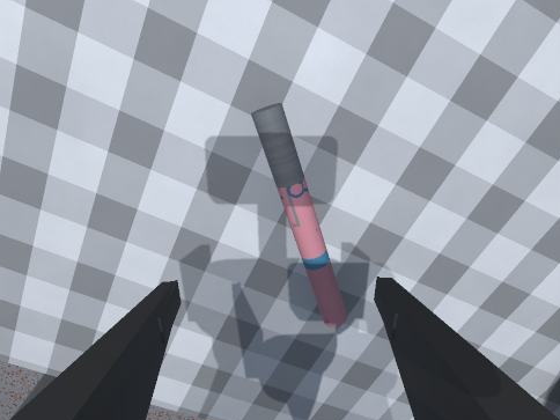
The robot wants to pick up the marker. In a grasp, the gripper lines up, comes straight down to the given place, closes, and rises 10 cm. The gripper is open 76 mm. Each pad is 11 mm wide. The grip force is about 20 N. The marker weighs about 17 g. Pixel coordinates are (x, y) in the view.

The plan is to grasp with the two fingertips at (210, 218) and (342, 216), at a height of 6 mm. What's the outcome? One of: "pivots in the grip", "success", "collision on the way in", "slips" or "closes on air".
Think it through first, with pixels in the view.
Way in: clear.
The fingers overlap it by 10 mm from their tips.
Width at the pads: 19 mm
Once gripped, the pads press on it head-on.
Weight: about 17 g
Center of mass: (305, 227), 6 mm horizontally from the middle of where it's gripped
The pads can hold that.
Answer: success
